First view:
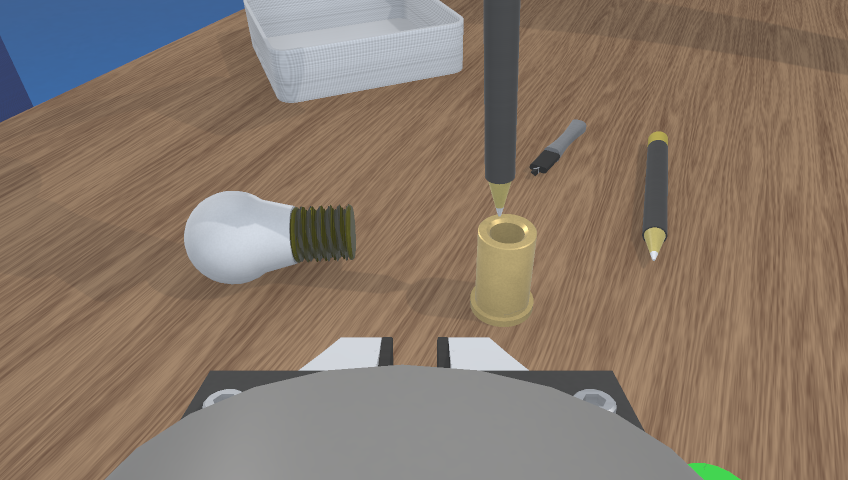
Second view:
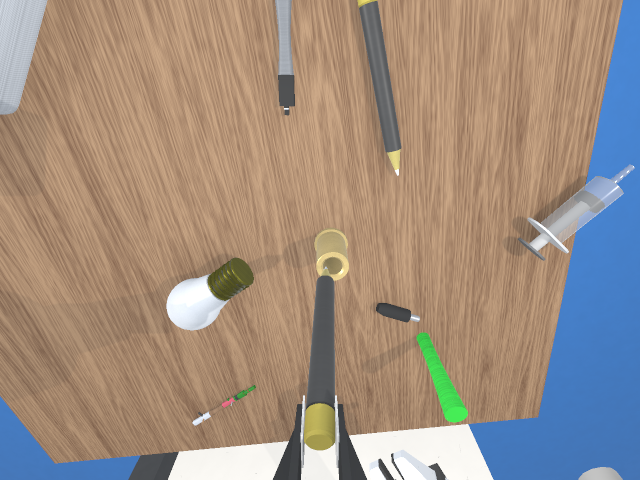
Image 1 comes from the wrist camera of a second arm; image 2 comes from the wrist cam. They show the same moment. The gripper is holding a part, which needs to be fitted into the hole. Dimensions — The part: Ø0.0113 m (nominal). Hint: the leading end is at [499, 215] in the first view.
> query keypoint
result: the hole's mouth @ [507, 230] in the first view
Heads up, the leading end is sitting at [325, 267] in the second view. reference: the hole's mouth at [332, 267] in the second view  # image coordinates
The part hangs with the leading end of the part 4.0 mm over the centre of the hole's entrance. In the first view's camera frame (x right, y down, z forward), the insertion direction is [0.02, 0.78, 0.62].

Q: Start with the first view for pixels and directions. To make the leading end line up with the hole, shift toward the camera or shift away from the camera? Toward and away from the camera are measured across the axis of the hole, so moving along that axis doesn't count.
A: Toward
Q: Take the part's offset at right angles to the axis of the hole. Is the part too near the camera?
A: No
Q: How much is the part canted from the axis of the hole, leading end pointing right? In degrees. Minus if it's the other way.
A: 3
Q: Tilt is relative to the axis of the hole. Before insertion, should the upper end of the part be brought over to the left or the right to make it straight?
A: right
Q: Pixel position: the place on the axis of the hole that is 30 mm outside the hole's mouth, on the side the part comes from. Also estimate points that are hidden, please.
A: [512, 164]
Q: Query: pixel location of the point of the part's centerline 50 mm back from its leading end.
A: [500, 98]
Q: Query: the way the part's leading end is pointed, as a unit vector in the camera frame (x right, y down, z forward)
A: [0.07, 0.77, 0.63]
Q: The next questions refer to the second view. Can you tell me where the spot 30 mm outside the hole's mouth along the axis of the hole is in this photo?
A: [334, 291]
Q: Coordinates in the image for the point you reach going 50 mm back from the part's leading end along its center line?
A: [324, 315]
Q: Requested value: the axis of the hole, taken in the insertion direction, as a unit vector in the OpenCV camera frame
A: [0.00, -0.41, 0.91]
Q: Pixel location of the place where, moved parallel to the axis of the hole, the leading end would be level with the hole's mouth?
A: [325, 264]
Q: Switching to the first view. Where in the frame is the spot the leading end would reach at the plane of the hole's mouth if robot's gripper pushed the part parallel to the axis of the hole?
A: [498, 223]
